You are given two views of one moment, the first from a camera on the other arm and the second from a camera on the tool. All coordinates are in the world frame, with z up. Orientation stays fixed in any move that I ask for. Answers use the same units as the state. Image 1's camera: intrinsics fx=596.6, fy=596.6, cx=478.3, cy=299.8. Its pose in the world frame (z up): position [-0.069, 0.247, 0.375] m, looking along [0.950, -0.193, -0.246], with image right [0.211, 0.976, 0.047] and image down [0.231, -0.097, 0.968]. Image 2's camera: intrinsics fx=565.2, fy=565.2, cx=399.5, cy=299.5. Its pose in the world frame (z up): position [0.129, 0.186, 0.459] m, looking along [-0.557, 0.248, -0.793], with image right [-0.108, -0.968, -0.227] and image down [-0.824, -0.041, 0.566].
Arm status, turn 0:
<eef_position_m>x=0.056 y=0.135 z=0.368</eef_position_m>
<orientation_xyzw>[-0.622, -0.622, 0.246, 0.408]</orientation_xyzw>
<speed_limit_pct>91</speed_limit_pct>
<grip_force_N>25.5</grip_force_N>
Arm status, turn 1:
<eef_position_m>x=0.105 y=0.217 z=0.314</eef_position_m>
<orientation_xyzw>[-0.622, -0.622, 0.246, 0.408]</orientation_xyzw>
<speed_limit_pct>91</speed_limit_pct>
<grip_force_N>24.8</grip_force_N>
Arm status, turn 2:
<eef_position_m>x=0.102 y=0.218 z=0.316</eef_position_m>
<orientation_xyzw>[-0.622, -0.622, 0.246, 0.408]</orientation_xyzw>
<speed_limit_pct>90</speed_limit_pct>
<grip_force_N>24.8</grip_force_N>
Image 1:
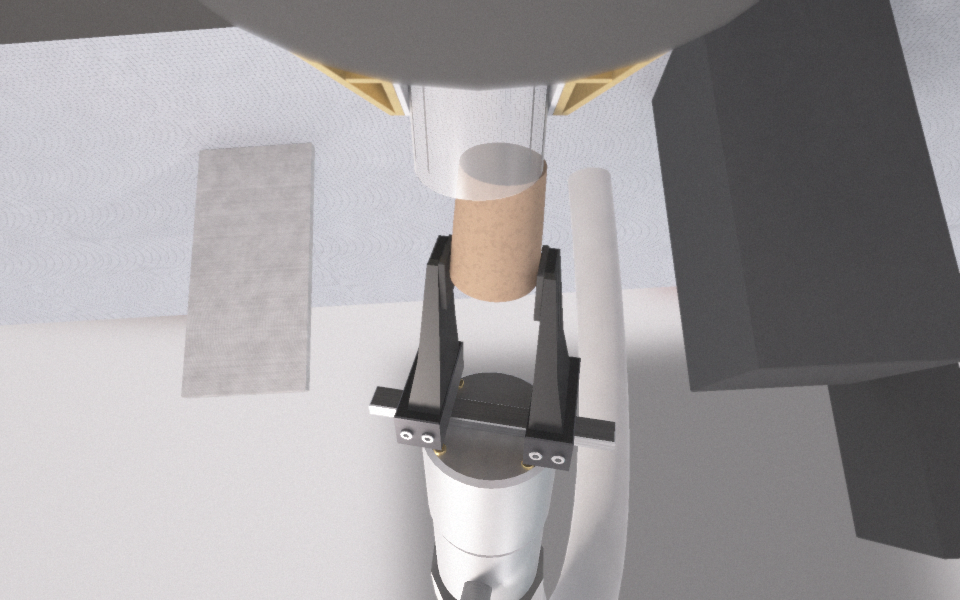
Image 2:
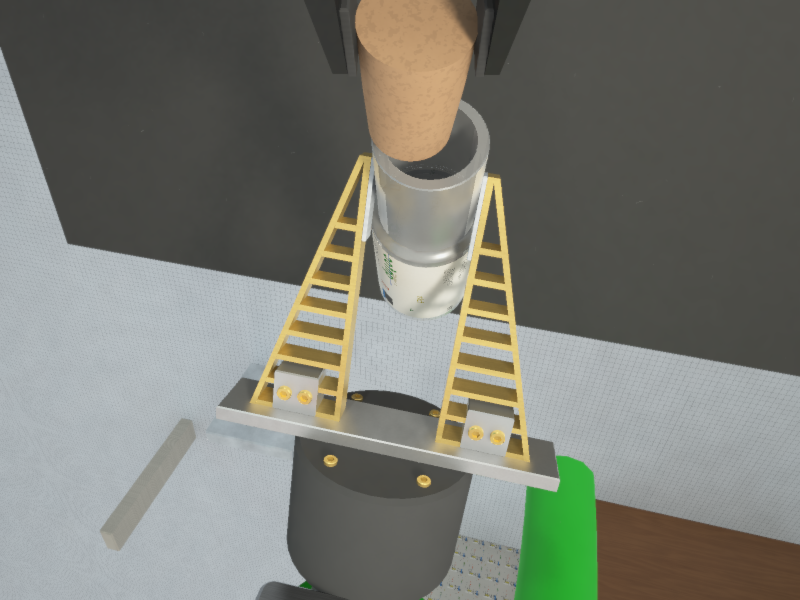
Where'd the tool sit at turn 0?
x=0.056 y=0.135 z=0.368

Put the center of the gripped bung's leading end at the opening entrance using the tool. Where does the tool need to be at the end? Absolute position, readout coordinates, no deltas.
x=0.098 y=0.212 z=0.318
